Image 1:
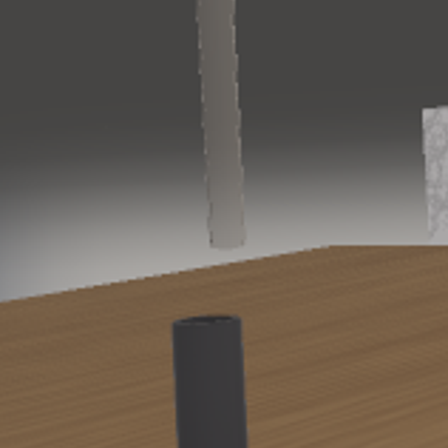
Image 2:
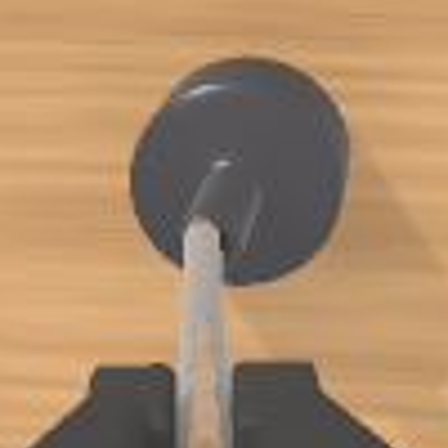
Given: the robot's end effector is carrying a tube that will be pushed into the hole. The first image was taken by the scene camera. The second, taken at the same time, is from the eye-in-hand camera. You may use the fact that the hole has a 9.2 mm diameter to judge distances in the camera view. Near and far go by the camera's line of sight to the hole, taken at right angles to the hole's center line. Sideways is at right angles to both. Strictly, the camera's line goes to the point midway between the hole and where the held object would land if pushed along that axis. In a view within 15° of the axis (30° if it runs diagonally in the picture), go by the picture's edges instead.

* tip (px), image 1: [227, 244]
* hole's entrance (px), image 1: [206, 319]
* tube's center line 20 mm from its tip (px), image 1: [221, 127]
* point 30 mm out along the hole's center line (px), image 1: [197, 142]
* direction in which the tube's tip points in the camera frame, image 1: [0.03, 0.99, 0.15]
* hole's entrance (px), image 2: [207, 248]
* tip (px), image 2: [202, 238]
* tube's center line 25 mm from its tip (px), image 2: [202, 272]
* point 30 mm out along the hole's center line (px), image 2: [178, 313]
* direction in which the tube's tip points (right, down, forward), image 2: [-0.14, -0.39, 0.91]
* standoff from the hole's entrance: 13 mm
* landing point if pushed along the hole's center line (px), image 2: [213, 213]
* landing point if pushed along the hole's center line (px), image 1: [231, 321]

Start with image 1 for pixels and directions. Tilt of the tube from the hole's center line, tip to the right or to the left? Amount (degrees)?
0°

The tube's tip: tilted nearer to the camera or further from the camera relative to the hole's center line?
further

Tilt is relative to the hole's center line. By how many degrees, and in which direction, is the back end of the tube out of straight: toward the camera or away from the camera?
12°, toward the camera

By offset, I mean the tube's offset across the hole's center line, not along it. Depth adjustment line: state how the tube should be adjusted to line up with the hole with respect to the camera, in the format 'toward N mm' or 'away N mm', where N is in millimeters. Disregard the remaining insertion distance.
away 5 mm

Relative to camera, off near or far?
Near

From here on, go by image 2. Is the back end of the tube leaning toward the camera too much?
Yes

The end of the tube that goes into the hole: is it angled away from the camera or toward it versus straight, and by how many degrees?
Away from the camera, 11°
